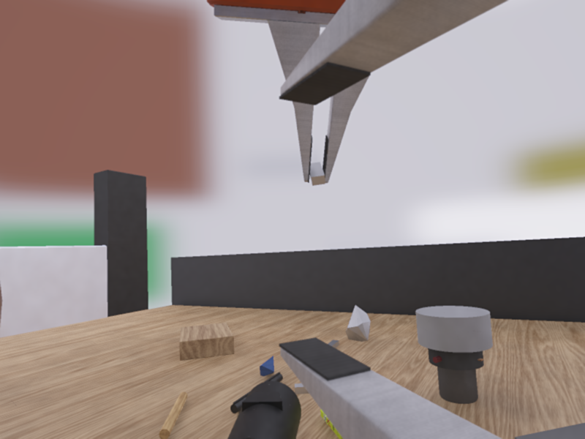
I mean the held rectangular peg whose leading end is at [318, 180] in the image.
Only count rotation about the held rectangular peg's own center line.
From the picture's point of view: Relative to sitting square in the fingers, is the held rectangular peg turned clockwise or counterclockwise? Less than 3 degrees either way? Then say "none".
Counterclockwise
